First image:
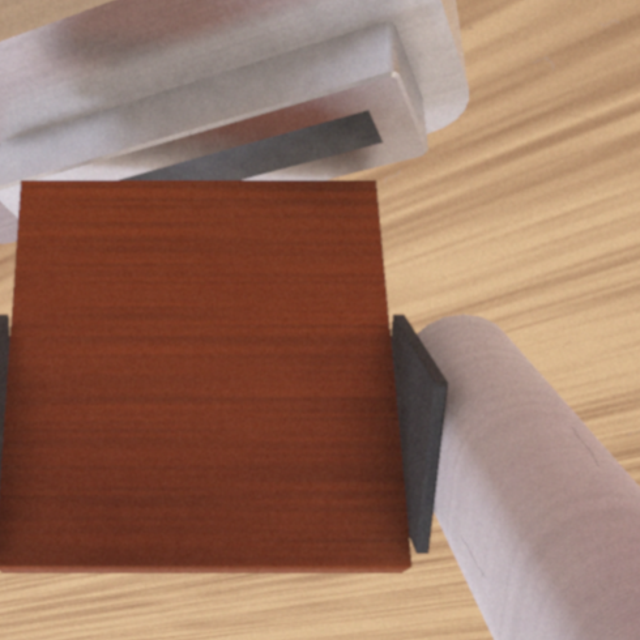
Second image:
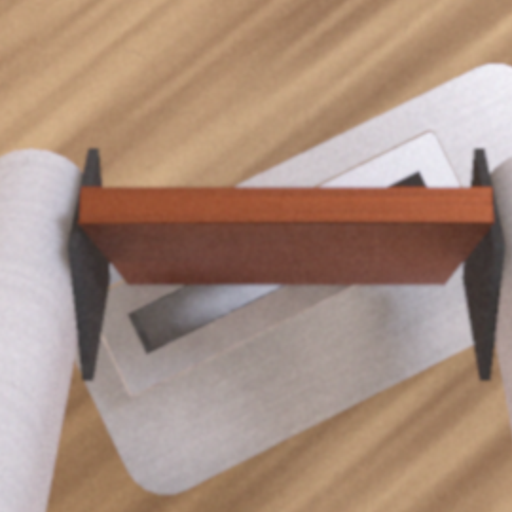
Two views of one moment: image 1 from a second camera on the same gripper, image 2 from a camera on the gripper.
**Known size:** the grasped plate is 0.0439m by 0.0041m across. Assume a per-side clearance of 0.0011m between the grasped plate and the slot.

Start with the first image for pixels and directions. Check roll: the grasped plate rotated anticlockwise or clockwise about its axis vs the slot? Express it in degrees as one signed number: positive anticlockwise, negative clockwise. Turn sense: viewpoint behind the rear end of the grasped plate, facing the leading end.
-26.5
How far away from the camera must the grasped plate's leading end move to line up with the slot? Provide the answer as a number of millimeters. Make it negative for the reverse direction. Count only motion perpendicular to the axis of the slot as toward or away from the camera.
1.4
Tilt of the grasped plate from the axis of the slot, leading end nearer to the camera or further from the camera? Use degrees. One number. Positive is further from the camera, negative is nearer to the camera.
-7.8
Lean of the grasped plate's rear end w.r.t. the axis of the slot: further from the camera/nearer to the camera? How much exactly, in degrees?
further, 7.8 degrees
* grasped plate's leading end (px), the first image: (198, 187)
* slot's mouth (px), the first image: (199, 174)
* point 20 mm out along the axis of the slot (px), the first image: (194, 308)
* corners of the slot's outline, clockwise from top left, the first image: (35, 202), (368, 109), (383, 142), (60, 227)
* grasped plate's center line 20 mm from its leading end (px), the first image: (199, 336)
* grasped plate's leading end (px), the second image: (286, 271)
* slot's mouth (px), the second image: (284, 261)
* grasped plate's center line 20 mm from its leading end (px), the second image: (286, 247)
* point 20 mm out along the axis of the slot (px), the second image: (291, 258)
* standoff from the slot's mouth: 3.2 mm
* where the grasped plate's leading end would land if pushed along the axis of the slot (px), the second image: (285, 271)
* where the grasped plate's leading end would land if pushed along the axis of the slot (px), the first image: (198, 167)
